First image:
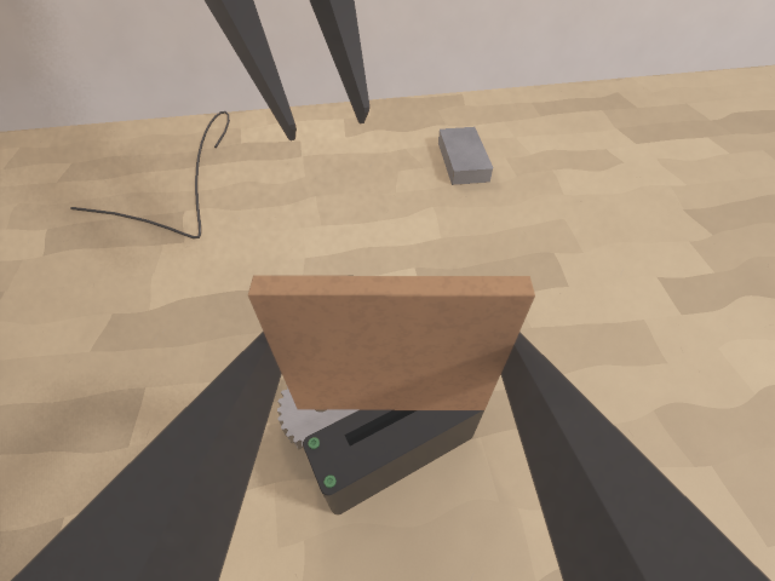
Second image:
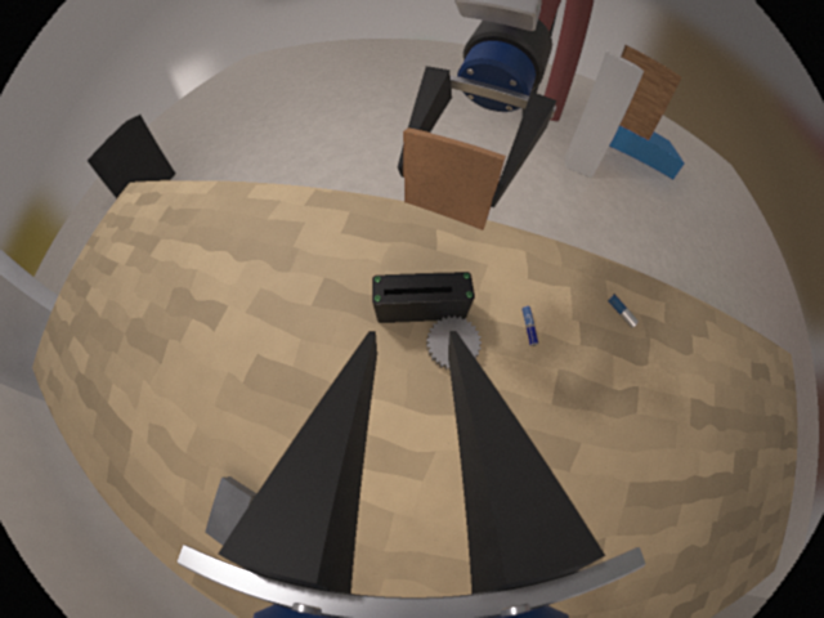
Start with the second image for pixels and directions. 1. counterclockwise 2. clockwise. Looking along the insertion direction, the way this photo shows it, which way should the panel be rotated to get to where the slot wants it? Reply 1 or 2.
1
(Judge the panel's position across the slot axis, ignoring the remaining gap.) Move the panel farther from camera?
No
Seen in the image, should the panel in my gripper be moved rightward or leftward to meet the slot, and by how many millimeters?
Leftward, 15 mm
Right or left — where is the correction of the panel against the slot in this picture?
Left
